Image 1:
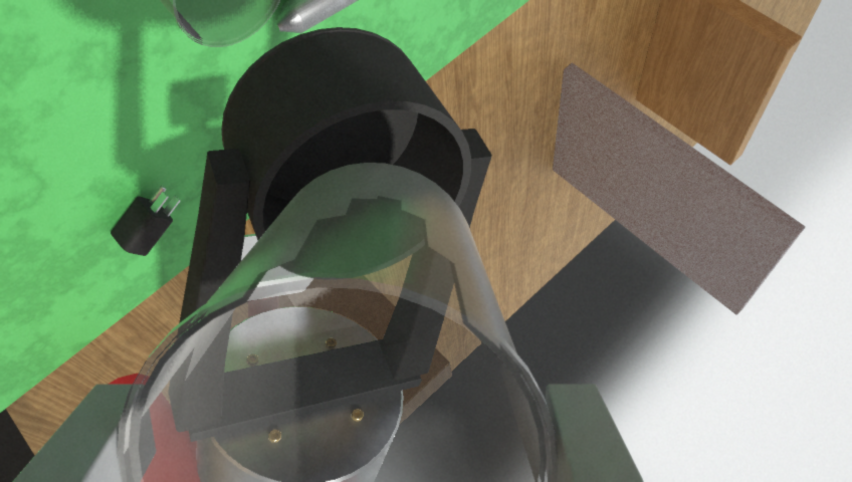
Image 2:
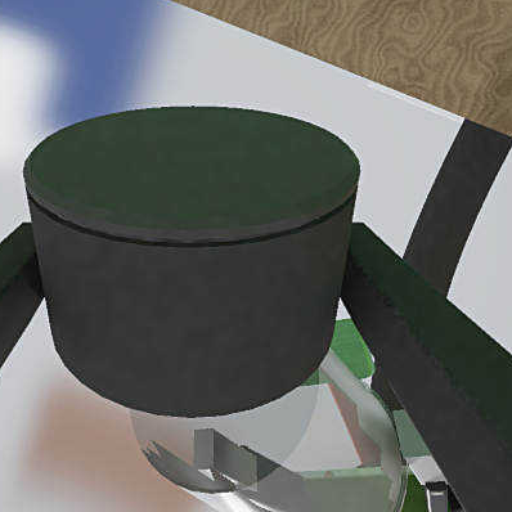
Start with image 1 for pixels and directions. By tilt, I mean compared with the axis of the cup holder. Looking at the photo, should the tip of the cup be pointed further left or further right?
It should be pointed further left.
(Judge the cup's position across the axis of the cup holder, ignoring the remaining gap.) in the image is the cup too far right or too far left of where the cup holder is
too far left
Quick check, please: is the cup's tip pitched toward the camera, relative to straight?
No
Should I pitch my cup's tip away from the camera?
No.
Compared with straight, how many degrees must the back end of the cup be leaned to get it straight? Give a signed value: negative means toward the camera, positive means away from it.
+32°
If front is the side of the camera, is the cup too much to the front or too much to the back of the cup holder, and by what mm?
Too much to the front, 1.9 mm.
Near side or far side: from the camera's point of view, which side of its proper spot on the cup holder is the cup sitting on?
Near side
